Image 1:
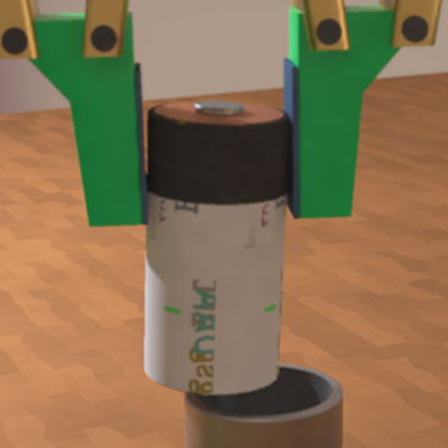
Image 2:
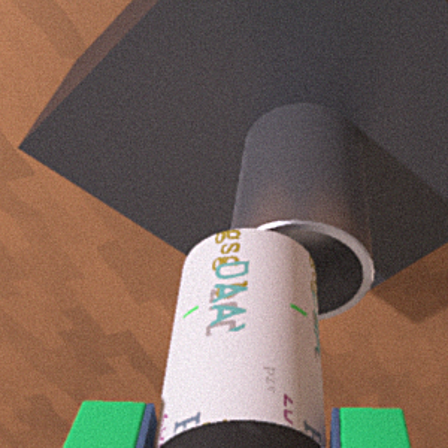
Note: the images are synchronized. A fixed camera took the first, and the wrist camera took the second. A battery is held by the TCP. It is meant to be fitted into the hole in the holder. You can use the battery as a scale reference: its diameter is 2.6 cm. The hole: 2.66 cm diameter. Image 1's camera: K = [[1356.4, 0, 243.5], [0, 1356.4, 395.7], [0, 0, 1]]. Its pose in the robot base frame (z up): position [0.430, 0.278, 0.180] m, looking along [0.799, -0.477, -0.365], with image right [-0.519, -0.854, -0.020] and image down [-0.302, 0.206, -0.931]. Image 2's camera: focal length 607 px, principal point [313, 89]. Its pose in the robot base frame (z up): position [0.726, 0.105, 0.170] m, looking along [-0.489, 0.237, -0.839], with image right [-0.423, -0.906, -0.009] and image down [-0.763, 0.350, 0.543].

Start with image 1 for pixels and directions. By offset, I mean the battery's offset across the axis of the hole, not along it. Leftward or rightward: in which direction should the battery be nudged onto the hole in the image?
Rightward

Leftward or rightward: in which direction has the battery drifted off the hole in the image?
Leftward

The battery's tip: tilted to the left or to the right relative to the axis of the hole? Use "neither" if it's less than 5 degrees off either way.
neither

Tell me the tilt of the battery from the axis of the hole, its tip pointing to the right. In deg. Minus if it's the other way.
-3.3

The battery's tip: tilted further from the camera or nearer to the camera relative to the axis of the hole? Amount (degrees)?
nearer, 0.3 degrees

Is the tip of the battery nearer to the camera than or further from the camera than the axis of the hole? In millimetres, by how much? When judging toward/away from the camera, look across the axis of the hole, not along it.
further, 3 mm

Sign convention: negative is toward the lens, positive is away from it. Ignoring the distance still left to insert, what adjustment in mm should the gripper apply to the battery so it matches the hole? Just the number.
-3

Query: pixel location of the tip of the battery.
[211, 371]

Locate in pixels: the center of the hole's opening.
[263, 389]

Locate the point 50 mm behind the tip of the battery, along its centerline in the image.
[219, 111]

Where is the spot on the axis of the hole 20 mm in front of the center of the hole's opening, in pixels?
[261, 290]

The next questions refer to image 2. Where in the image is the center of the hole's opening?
[298, 275]

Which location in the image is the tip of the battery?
[249, 273]

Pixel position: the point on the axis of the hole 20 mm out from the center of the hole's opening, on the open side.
[295, 366]

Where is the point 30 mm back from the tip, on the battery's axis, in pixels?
[242, 426]

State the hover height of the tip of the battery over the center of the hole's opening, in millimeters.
3 mm

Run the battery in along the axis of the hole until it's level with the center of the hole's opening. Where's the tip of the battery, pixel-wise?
[251, 262]

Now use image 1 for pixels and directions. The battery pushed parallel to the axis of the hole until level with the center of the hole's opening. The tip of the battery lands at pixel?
[212, 385]

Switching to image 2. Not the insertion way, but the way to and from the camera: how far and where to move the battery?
3 mm farther from the camera
